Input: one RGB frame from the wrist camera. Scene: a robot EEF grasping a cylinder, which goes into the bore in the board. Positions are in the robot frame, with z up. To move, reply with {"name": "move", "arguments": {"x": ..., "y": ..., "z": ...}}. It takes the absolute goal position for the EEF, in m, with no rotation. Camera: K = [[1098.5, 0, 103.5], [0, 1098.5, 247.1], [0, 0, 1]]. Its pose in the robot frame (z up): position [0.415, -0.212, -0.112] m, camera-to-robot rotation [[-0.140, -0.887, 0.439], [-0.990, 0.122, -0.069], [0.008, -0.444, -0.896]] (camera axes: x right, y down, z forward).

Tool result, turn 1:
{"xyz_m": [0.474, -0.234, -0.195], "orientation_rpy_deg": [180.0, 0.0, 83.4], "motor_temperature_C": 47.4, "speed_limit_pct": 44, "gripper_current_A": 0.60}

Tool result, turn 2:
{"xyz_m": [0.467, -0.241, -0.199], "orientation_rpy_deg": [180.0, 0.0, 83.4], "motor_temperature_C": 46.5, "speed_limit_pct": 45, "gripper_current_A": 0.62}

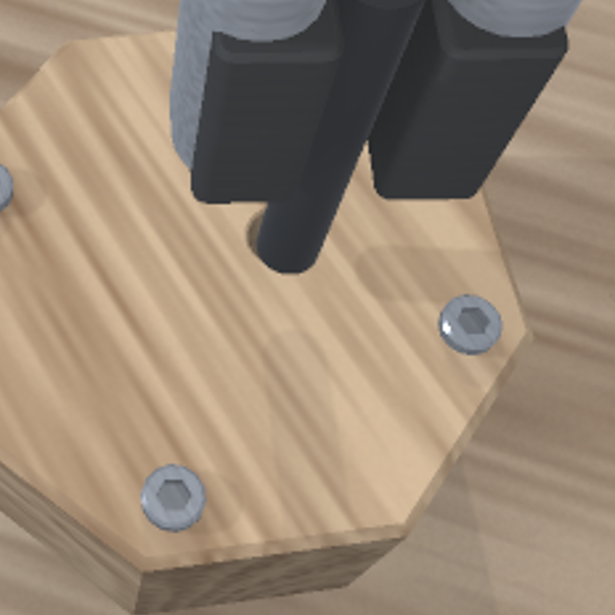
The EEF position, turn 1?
[0.474, -0.234, -0.195]
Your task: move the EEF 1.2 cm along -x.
{"name": "move", "arguments": {"x": 0.455, "y": -0.241, "z": -0.199}}
